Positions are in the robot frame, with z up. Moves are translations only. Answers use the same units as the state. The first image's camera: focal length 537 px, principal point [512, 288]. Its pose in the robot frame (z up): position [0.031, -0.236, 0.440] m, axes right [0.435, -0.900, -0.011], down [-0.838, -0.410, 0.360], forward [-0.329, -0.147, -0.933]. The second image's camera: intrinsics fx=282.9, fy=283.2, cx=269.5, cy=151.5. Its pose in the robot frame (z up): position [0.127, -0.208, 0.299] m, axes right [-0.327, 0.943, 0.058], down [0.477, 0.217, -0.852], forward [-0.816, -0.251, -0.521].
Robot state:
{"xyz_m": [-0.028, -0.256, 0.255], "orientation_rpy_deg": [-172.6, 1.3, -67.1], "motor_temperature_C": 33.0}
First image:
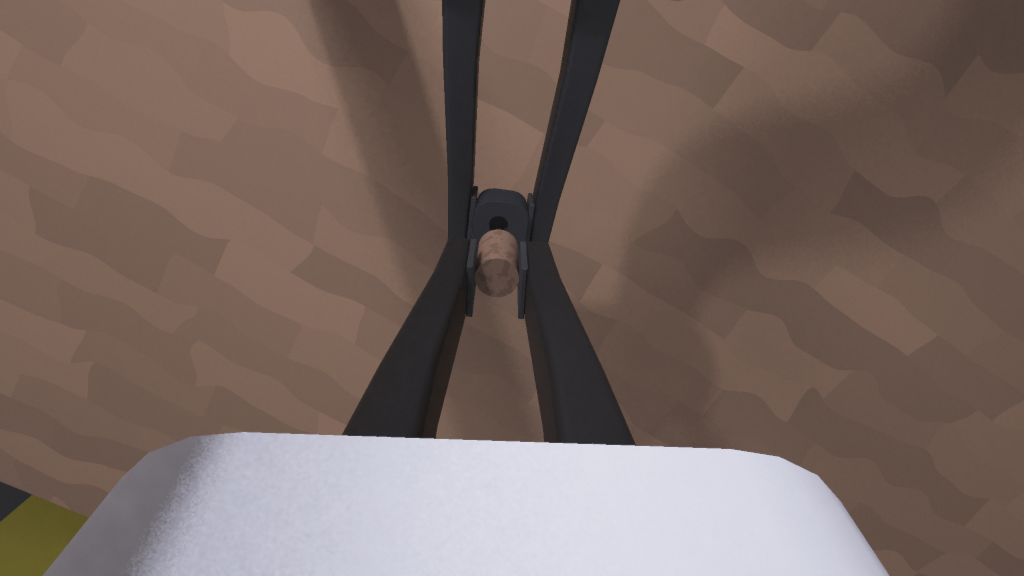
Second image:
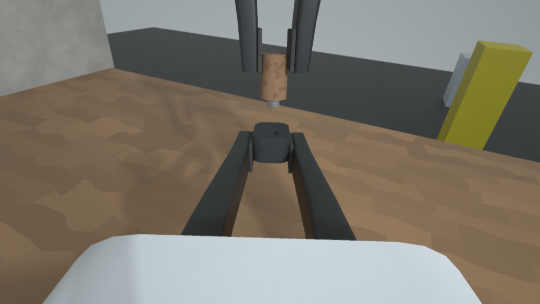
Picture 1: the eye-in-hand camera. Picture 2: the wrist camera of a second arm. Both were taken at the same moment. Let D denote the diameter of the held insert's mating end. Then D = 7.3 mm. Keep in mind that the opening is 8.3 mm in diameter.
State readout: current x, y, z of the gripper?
[-0.028, -0.256, 0.255]

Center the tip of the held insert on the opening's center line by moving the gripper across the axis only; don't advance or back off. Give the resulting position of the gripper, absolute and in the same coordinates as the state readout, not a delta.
[-0.028, -0.256, 0.255]

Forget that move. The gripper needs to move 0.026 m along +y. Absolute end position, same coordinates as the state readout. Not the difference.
[-0.028, -0.230, 0.255]
